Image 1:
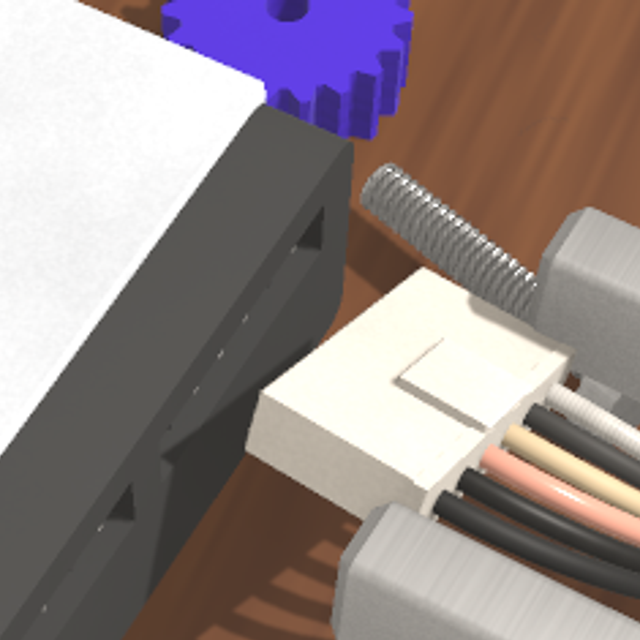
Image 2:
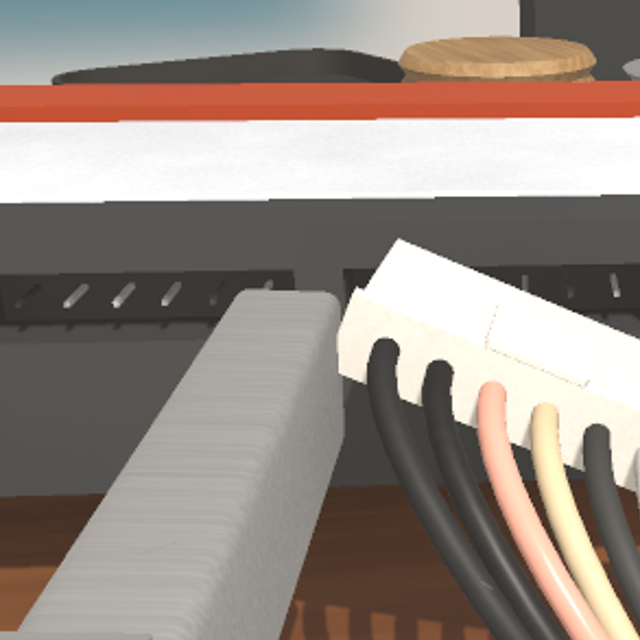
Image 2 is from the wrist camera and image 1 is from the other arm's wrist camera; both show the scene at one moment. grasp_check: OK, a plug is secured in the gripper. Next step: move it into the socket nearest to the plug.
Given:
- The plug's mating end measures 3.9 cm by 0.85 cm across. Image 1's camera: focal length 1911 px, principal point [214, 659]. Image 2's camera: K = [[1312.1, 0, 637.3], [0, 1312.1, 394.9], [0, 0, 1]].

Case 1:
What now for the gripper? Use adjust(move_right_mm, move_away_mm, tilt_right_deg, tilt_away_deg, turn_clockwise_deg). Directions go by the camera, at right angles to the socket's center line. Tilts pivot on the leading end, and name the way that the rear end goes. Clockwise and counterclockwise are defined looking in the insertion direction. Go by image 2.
adjust(-4.4, -0.6, 5, 0, -23)
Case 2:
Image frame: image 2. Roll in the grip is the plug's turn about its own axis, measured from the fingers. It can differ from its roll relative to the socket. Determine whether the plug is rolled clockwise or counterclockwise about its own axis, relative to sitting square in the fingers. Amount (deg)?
Clockwise, 20°
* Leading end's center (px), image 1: [335, 353]
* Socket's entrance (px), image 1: [244, 341]
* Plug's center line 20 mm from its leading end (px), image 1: [476, 433]
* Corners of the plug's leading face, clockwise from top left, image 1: [259, 390], [421, 265], [402, 320], [242, 448]
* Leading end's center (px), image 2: [536, 331]
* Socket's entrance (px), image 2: [501, 300]
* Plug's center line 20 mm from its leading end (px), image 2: [521, 394]
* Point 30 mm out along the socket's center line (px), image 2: [498, 389]
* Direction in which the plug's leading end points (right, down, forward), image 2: [0.01, -0.38, 0.92]
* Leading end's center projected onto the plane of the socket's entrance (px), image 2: [535, 304]
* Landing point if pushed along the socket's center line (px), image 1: [262, 318]
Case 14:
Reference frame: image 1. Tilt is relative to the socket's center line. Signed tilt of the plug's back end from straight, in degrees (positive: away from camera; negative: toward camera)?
-3°
